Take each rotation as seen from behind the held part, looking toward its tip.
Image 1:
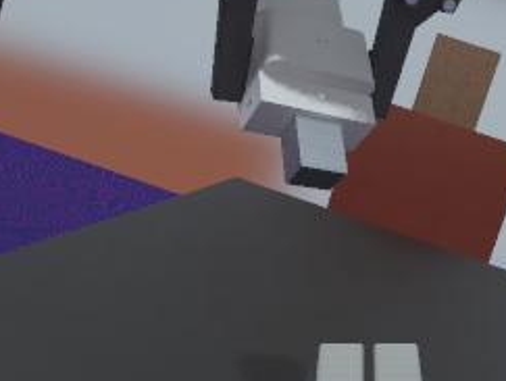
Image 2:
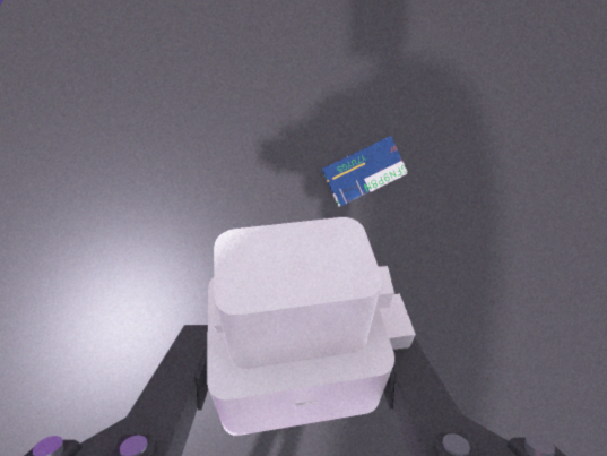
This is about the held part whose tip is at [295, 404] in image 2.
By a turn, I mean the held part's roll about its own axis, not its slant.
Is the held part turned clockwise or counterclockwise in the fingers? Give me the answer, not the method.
counterclockwise
